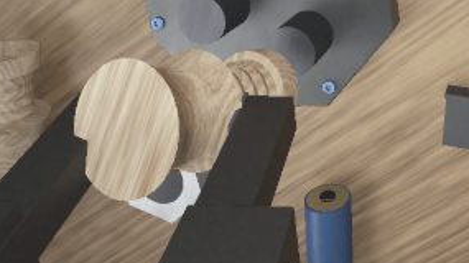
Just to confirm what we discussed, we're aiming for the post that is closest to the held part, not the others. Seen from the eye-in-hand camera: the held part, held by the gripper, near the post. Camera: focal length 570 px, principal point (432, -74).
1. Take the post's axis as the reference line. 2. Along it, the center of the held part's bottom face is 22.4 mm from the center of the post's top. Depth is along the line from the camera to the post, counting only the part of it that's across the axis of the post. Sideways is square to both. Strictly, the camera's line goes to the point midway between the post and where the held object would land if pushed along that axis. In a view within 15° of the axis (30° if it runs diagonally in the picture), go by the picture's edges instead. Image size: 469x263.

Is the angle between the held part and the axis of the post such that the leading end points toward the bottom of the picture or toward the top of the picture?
down
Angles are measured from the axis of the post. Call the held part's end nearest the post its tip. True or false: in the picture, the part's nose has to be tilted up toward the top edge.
True
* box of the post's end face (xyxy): [265, 27, 315, 77]
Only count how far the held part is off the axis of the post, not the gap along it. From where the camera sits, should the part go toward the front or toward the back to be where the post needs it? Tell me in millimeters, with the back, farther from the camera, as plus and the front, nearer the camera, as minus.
-4 mm
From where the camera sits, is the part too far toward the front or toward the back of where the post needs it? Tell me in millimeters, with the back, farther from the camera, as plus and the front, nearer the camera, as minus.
+4 mm
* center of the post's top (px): (289, 52)
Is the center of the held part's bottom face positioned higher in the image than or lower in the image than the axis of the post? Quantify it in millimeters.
4 mm lower
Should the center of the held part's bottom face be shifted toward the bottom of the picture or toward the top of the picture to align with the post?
up
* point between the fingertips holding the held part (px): (191, 106)
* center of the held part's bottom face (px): (263, 90)
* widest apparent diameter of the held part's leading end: 85 px
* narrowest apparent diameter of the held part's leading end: 69 px
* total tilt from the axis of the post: 18.6 deg
